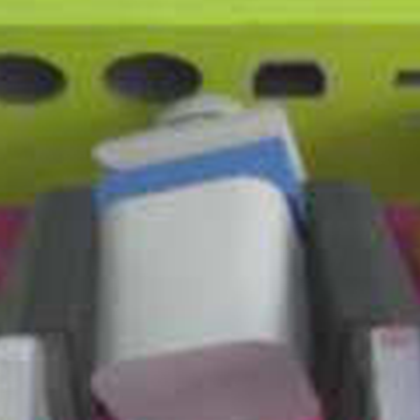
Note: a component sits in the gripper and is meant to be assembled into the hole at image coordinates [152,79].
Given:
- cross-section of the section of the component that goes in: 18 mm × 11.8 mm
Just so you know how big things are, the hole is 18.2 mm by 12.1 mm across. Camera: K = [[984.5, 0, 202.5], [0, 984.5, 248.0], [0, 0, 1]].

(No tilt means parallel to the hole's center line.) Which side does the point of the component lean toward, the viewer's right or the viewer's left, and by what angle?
The viewer's left, 2°
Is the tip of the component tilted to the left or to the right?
The tip is tilted to the left.
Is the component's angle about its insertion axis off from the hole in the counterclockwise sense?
Yes.
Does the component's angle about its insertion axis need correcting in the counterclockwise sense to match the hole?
No.
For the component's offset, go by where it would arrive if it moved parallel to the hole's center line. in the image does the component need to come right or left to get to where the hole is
left
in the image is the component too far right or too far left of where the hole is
too far right
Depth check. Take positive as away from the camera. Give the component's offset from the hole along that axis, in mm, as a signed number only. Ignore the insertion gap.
+3.5
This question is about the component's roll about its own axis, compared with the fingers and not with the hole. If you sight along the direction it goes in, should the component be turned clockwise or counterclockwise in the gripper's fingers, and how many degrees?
Clockwise, 16 degrees
